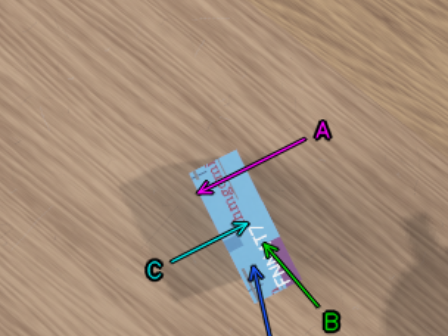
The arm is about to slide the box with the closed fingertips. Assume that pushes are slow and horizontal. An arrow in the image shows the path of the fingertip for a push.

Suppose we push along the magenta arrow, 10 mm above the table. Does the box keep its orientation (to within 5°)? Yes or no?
No
